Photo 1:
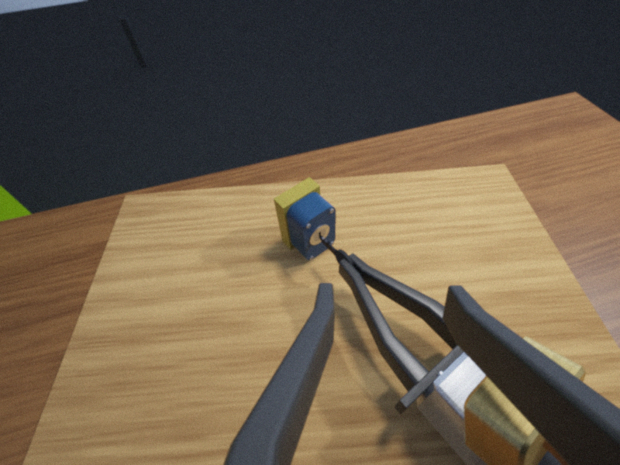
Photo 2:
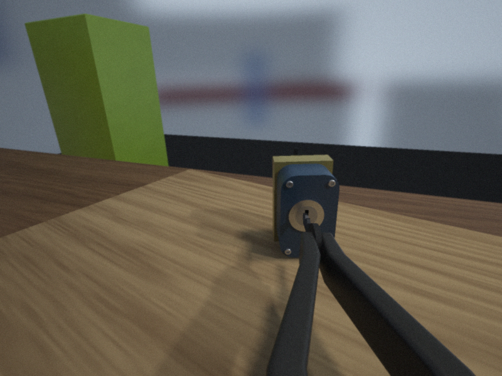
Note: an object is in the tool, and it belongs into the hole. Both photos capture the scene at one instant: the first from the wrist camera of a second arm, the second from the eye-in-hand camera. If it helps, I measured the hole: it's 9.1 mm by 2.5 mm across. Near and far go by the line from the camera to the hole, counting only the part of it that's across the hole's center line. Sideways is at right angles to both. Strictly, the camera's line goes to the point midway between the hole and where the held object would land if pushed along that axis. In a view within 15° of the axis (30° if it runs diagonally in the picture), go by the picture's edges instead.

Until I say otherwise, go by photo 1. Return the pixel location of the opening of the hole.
(319, 235)
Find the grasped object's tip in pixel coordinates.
(320, 236)
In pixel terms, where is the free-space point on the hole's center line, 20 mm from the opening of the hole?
(334, 248)
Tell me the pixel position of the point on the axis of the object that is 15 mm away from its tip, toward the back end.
(330, 247)
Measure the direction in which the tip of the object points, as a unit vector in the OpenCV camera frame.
[-0.60, -0.61, 0.51]
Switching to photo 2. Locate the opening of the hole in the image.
(306, 216)
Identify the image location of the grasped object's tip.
(304, 215)
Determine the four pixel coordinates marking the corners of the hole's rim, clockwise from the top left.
(304, 210), (308, 209), (308, 222), (304, 222)
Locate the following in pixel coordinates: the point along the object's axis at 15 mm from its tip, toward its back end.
(308, 226)
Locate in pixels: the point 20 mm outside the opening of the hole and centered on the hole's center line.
(313, 231)
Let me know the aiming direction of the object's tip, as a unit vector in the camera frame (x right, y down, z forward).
[0.02, -0.37, 0.93]
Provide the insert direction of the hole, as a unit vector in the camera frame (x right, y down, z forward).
[-0.01, -0.37, 0.93]
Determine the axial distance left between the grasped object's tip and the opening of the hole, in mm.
4 mm
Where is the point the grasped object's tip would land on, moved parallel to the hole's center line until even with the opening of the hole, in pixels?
(303, 212)
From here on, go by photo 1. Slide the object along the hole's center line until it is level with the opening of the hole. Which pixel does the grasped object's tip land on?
(317, 234)
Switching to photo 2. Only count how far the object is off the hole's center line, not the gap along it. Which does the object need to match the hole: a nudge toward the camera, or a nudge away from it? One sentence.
It needs a nudge away from the camera.
